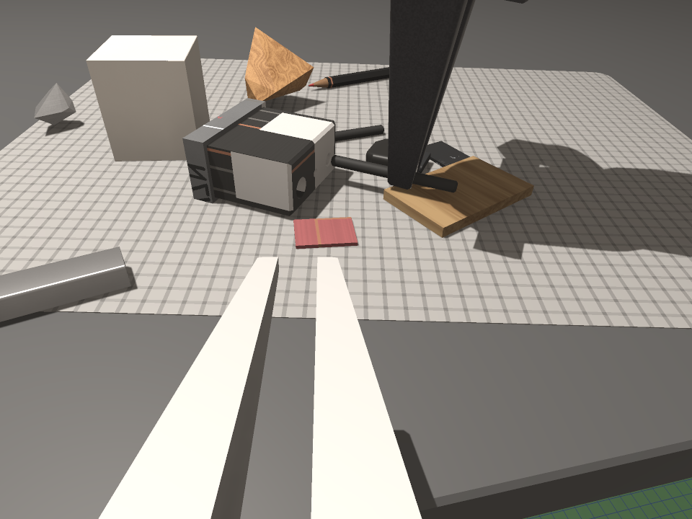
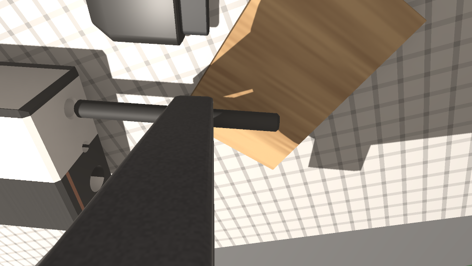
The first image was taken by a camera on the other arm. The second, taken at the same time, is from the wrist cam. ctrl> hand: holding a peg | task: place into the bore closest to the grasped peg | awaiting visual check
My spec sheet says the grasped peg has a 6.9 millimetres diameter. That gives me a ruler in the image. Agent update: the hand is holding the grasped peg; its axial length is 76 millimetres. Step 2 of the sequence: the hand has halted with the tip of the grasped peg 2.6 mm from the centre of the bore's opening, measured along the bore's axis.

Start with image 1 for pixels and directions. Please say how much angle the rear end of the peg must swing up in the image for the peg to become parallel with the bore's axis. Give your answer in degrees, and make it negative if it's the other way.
0

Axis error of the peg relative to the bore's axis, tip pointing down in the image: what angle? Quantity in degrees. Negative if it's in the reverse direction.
0

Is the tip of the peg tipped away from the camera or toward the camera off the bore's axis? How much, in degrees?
0°
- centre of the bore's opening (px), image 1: [328, 159]
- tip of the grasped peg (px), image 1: [332, 160]
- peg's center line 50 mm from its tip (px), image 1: [412, 177]
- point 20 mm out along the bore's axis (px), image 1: [359, 166]
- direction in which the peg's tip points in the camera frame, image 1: [-0.93, -0.26, 0.27]
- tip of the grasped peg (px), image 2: [77, 108]
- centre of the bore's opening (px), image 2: [71, 108]
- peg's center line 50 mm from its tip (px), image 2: [208, 117]
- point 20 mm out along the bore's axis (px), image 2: [122, 111]
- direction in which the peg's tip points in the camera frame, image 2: [-1.00, -0.07, 0.05]
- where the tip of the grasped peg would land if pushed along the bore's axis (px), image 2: [71, 107]
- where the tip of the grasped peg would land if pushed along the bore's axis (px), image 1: [328, 159]

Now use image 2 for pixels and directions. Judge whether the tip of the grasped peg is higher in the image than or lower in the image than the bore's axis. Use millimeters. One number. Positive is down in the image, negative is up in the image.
0.0
